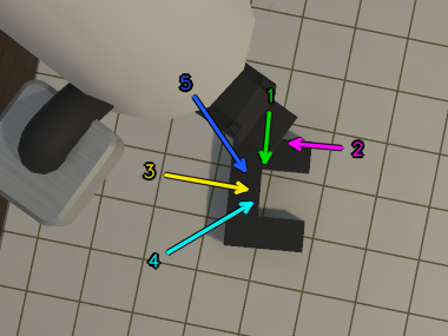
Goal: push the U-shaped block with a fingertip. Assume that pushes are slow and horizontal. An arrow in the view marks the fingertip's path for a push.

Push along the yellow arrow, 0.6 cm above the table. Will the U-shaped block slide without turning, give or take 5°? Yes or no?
Yes
